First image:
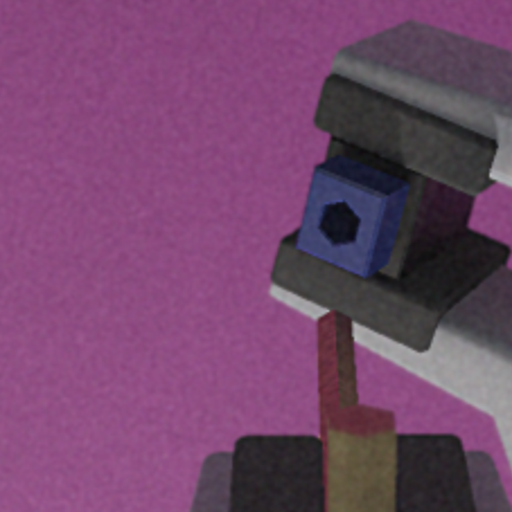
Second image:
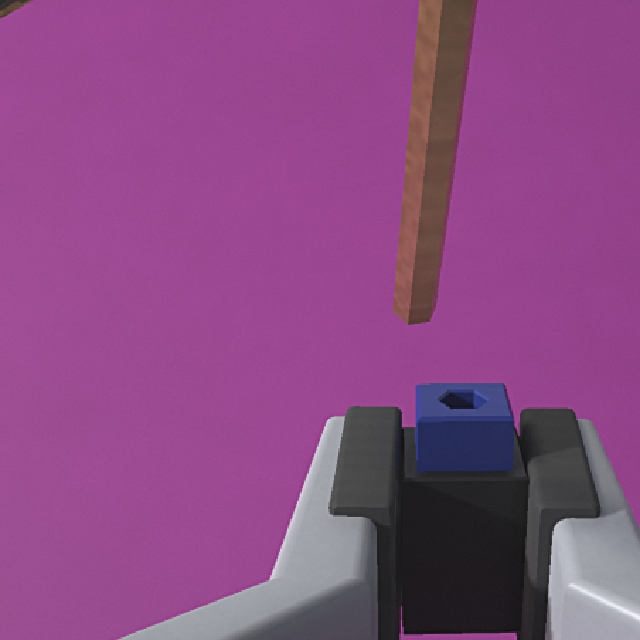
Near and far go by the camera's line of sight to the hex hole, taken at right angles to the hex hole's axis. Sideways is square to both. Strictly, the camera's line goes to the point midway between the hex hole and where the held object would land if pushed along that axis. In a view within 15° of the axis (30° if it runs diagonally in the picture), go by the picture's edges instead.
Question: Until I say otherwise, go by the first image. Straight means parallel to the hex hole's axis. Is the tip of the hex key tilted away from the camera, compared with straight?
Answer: Yes

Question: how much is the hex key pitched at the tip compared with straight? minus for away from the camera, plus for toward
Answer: -22°

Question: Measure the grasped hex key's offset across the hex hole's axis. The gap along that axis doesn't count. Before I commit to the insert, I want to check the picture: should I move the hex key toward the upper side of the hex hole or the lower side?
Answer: Move it toward the upper side in the picture.

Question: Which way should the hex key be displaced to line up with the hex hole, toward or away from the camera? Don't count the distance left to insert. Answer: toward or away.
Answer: away

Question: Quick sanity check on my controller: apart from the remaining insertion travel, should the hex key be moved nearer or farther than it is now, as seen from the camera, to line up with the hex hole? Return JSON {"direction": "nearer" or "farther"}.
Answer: {"direction": "farther"}

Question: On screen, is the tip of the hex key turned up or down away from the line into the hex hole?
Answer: up

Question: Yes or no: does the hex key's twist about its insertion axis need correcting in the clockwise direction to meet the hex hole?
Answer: Yes
